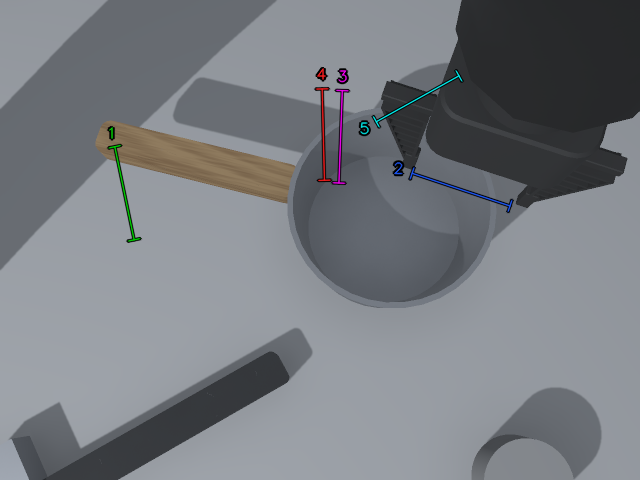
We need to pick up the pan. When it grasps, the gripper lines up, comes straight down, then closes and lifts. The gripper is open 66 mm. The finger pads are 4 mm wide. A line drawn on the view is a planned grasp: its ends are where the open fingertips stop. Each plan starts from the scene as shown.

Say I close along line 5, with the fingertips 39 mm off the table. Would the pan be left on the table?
Yes.

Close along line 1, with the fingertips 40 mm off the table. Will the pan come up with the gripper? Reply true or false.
false
